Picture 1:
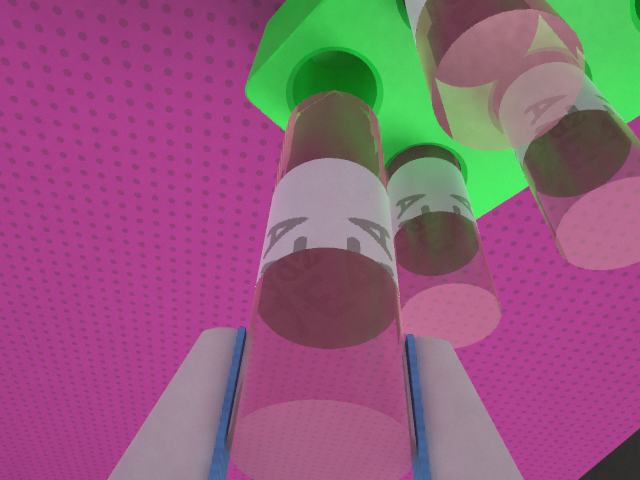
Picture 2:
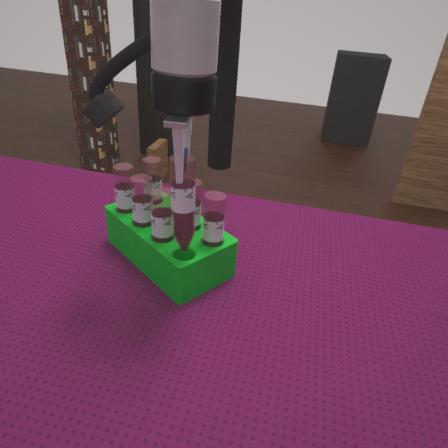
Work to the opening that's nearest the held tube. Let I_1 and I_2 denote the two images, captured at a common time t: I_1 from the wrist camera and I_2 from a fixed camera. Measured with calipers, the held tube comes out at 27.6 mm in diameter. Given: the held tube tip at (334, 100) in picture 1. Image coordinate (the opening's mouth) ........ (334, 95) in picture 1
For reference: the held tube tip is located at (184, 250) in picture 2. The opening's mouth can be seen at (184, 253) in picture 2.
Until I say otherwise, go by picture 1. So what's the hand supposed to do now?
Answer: It's lined up and straight, so slide it straight in.
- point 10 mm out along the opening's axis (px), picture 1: (333, 109)
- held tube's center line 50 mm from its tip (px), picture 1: (331, 185)
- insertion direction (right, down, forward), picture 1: [0.04, -0.67, 0.74]
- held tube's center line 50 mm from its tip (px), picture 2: (183, 215)
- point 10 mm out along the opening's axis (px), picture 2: (184, 246)
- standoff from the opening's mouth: 3.6 mm
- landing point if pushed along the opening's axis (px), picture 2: (184, 253)
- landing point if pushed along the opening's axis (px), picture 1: (334, 95)
